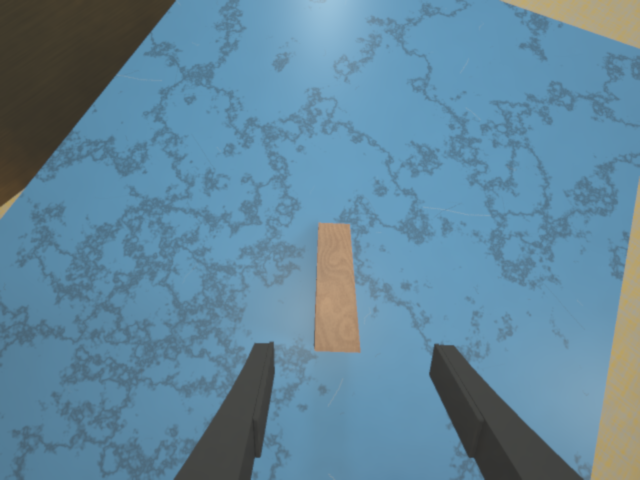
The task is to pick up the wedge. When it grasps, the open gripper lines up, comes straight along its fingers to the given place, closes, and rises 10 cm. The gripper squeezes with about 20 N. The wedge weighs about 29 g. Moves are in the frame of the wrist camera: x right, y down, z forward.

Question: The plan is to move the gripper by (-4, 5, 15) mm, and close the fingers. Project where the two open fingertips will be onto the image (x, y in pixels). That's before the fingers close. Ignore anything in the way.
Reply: (271, 356) and (410, 357)

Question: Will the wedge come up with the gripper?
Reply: No

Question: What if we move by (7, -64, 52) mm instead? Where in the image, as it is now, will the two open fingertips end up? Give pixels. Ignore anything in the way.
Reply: (300, 208) and (410, 211)

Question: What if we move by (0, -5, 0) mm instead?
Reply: (274, 344) and (431, 346)
